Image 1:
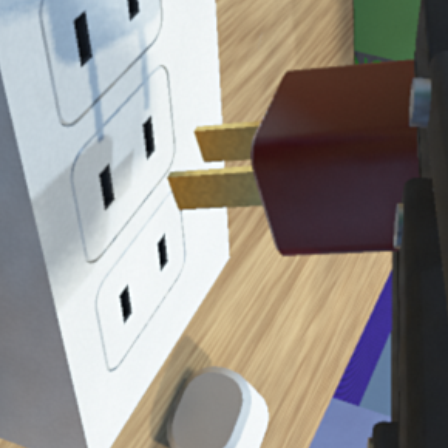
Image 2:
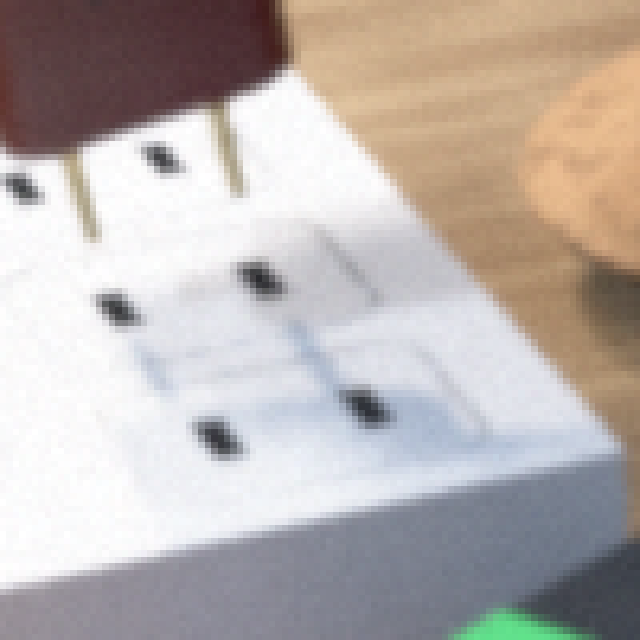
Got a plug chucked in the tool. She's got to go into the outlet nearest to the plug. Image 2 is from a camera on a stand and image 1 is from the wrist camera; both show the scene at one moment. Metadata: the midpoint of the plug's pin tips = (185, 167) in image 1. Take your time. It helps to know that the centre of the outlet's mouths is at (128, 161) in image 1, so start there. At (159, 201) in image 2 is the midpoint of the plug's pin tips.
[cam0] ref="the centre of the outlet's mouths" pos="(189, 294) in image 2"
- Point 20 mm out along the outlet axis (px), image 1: (244, 194)
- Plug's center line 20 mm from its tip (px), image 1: (307, 158)
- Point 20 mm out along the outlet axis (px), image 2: (169, 71)
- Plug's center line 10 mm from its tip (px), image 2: (137, 110)
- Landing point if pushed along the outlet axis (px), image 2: (168, 300)
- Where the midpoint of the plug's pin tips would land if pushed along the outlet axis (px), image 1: (135, 153)

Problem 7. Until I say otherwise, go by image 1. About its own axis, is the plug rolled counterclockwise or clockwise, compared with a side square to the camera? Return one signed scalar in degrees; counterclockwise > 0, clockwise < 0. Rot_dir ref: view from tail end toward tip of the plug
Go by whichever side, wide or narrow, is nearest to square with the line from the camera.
33.5

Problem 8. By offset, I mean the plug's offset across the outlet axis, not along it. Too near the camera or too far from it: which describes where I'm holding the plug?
Too far from it.

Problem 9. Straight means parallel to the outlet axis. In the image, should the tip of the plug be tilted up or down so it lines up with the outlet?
up

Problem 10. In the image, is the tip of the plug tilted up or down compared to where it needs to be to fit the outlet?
down

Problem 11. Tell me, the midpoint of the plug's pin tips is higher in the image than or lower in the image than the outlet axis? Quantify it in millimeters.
Higher, 1.6 mm

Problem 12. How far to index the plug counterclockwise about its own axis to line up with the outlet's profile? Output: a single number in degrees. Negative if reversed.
4.5

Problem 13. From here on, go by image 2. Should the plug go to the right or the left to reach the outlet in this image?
The right

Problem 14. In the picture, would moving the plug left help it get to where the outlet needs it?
No
